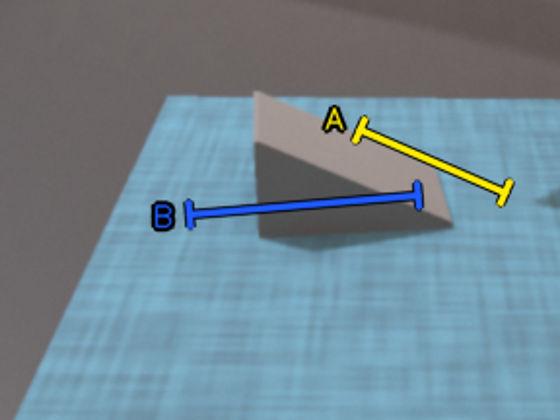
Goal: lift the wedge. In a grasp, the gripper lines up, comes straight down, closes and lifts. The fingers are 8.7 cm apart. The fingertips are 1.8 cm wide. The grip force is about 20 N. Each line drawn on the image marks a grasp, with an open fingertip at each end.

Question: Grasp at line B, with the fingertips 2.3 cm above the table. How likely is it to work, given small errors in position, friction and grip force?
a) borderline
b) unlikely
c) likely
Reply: b
